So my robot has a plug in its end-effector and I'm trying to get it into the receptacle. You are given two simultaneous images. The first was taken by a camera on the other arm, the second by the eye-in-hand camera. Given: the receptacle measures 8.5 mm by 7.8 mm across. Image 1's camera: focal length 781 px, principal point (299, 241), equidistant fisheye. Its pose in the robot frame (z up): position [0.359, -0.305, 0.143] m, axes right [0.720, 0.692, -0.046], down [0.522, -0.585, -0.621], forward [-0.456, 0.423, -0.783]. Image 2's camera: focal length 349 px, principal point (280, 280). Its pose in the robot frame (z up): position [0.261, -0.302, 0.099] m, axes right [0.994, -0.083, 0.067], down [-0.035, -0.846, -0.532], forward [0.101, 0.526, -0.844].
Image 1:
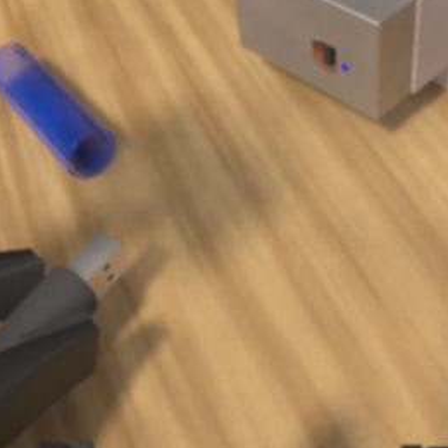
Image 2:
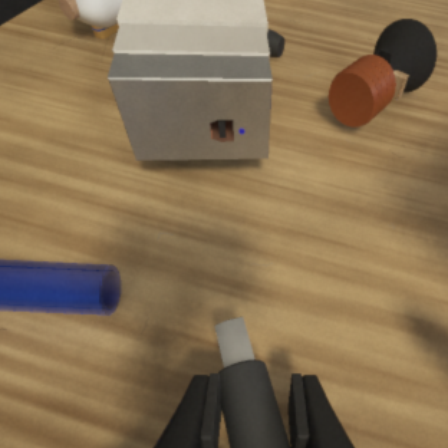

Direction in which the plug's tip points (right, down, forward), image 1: [0.52, -0.68, 0.52]
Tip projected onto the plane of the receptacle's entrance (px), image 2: (223, 152)
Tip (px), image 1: (112, 247)
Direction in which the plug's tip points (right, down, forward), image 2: [-0.30, -0.81, 0.50]
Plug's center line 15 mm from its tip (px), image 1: (67, 296)
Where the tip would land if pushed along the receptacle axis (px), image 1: (325, 83)
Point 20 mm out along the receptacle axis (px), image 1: (267, 97)
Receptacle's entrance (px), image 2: (222, 131)
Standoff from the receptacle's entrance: 69 mm
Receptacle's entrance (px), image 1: (324, 56)
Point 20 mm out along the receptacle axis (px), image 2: (223, 171)
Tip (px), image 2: (229, 326)
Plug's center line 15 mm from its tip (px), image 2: (243, 381)
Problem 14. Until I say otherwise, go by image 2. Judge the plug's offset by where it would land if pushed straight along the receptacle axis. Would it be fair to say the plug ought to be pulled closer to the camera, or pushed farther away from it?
pulled
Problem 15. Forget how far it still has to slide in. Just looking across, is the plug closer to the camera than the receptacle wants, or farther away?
farther away
